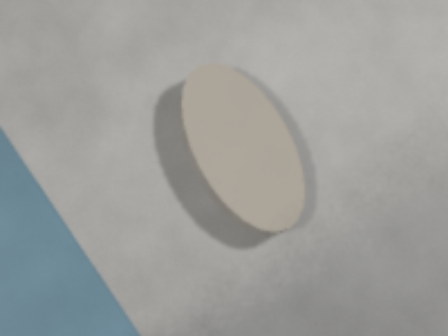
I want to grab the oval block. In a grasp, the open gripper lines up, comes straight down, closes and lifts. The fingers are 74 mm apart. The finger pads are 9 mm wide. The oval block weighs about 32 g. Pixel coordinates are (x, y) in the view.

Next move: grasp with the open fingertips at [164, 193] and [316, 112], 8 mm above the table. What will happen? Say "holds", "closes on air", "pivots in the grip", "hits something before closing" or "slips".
holds
